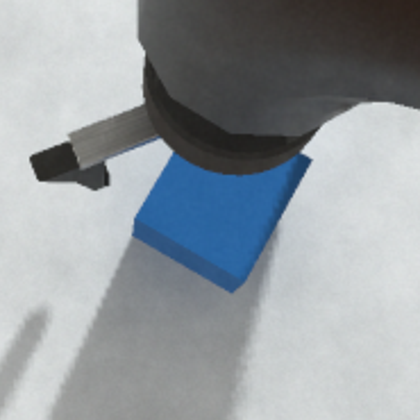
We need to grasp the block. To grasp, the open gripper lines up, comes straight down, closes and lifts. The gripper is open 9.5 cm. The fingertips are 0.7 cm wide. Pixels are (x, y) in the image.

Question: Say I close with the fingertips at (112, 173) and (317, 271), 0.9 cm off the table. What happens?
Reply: It's held firmly, and lifts cleanly.
